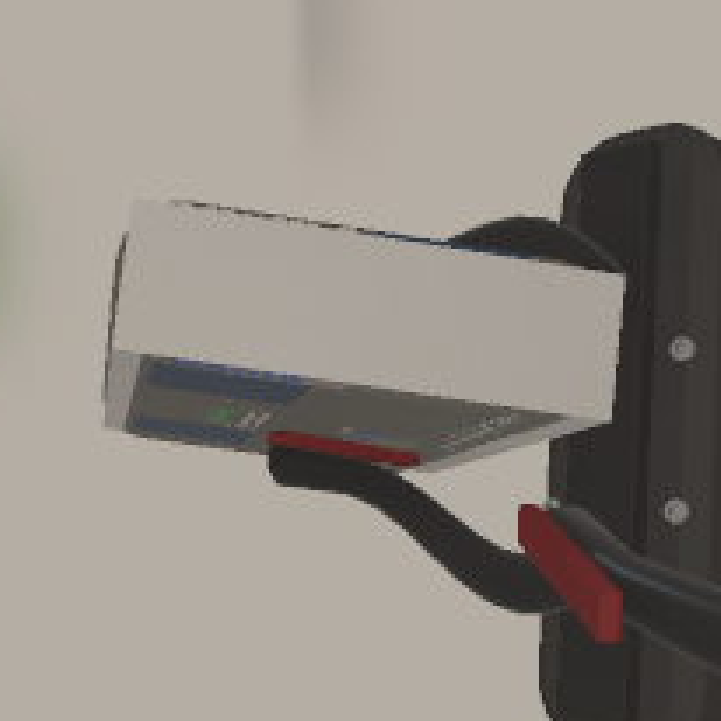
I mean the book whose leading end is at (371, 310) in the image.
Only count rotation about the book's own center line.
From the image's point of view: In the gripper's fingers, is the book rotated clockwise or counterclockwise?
clockwise
